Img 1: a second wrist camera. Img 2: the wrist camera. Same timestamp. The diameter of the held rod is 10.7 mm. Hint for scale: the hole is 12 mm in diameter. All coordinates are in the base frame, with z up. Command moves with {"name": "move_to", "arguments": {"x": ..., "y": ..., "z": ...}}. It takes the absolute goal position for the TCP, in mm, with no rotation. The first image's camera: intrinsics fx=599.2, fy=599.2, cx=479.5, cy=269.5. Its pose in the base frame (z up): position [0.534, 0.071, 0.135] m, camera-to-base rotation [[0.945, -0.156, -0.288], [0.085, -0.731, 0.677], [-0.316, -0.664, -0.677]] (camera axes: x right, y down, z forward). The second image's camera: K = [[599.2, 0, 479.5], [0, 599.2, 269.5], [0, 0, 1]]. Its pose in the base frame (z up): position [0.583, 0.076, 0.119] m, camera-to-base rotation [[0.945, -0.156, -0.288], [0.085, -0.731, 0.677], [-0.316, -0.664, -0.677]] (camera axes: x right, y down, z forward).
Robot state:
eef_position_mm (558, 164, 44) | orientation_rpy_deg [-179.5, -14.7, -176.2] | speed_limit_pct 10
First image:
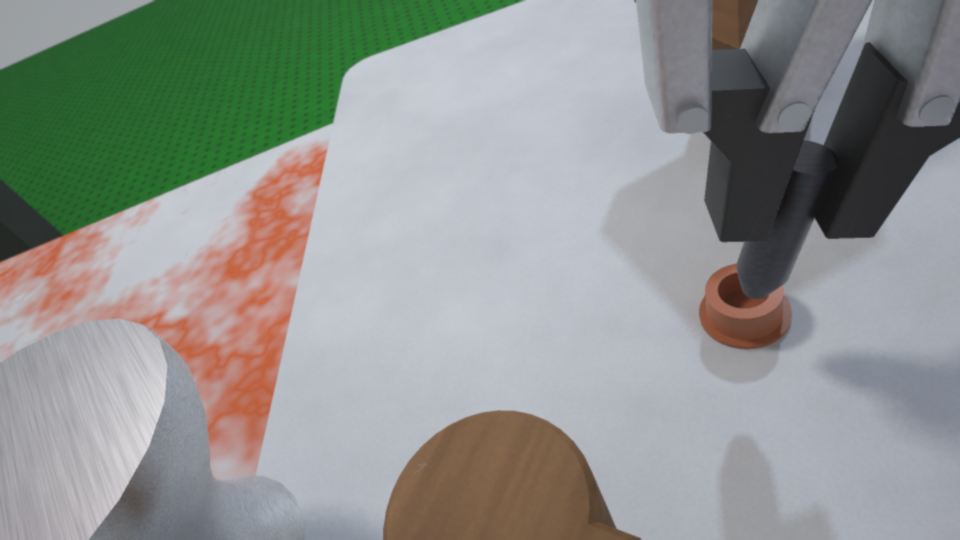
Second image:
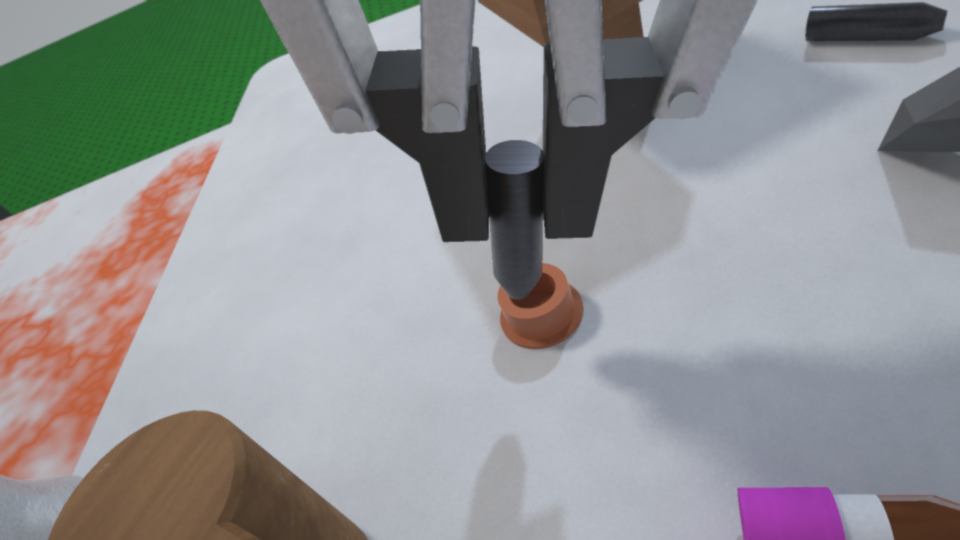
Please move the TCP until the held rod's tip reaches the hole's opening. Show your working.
Now at (558, 164, 44)
Move by (0, 11, -12)
x: 558 + 0 = 558
y: 164 + 11 = 175
z: 44 - 12 = 32
Answer: {"name": "move_to", "arguments": {"x": 558, "y": 175, "z": 32}}
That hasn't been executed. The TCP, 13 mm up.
{"name": "move_to", "arguments": {"x": 558, "y": 164, "z": 57}}
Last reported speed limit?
10%
